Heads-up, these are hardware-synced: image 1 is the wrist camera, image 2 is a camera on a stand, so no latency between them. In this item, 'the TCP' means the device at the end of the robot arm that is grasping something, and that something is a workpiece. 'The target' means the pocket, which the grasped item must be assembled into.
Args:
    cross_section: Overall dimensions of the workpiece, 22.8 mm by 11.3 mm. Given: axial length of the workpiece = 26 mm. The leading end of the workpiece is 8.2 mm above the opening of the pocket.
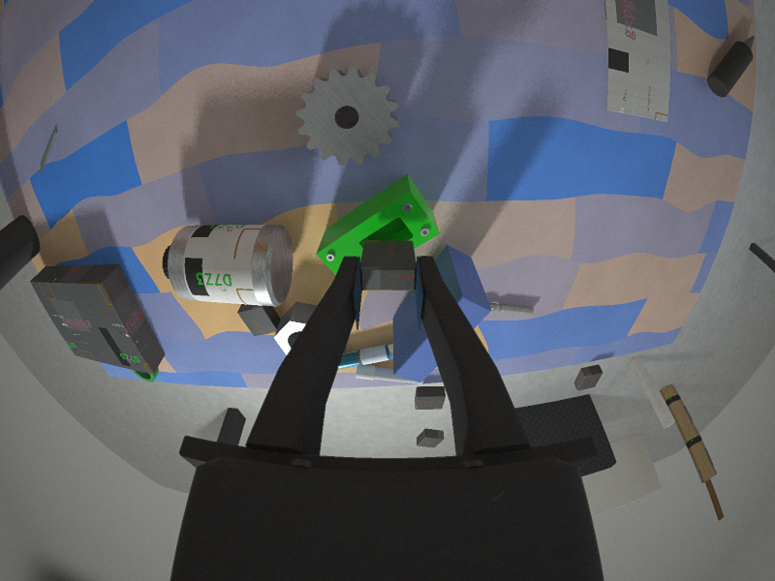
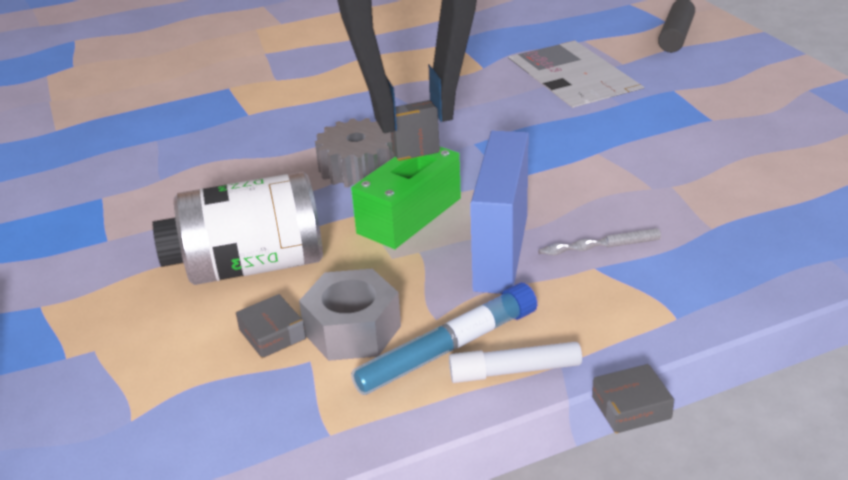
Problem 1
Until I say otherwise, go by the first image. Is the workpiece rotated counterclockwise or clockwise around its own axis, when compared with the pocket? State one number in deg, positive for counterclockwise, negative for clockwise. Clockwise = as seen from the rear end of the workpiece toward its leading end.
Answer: -34.9

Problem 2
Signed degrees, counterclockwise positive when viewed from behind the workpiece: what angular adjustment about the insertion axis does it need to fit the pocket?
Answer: +34.9

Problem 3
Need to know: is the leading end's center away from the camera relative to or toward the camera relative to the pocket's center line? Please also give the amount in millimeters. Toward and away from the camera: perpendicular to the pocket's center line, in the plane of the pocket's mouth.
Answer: Away, 1.6 mm

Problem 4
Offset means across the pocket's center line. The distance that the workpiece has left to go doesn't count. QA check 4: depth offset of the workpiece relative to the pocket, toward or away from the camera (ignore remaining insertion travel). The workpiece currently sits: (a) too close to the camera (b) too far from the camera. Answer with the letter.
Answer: b
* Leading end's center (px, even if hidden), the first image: (388, 250)
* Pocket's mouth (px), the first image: (386, 239)
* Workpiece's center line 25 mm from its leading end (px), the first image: (388, 278)
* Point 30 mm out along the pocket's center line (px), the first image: (385, 273)
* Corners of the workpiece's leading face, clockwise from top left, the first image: (365, 241), (411, 241), (410, 259), (366, 259)
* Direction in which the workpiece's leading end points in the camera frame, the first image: [0.01, -0.56, 0.83]
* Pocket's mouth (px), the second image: (413, 165)
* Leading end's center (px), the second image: (416, 153)
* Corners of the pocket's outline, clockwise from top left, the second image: (389, 172), (418, 152), (438, 158), (409, 179)
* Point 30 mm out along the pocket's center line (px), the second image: (410, 114)
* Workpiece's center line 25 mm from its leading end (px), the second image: (412, 108)
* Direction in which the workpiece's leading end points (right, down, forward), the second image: [0.07, 0.84, 0.53]
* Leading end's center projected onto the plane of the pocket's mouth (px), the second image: (417, 166)
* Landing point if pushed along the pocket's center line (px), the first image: (388, 242)

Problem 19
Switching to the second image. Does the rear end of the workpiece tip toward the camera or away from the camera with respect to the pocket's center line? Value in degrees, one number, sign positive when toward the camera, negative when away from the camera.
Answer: -2.8
